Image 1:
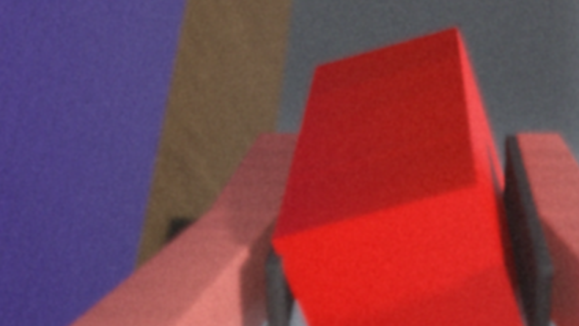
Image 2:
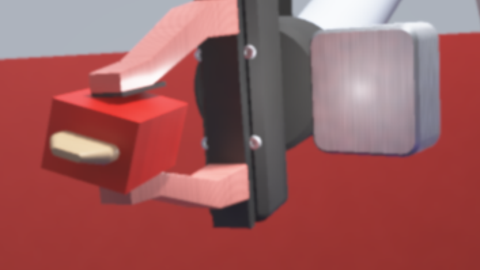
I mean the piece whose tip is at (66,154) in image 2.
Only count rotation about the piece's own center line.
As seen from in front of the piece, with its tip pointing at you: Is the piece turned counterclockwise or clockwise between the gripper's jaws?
clockwise
